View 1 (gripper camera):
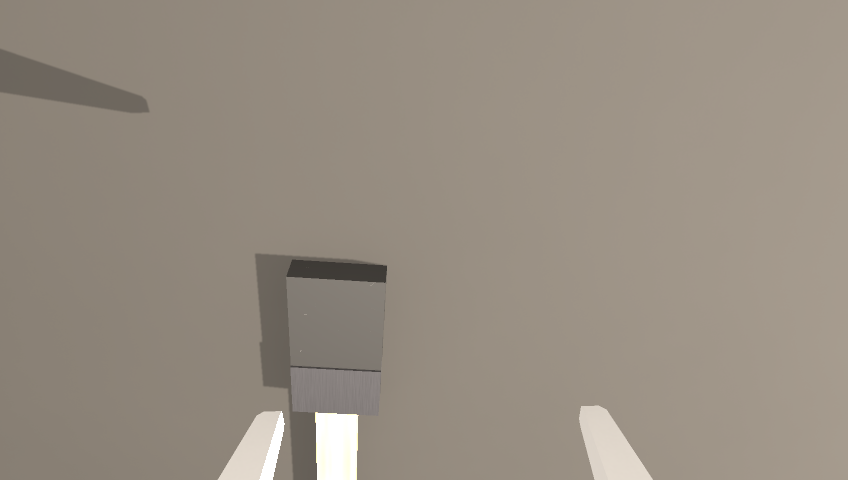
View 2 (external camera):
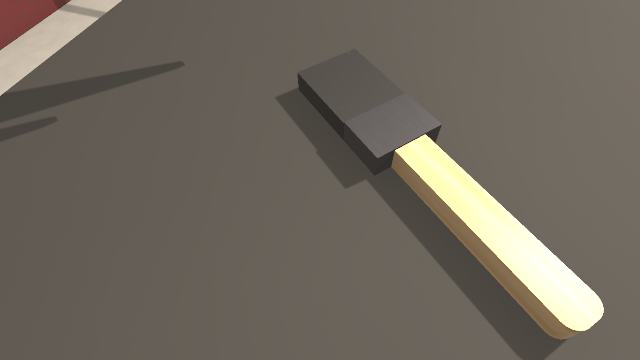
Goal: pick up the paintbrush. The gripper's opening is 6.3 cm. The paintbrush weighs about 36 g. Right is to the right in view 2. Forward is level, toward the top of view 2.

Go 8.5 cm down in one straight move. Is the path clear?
Yes
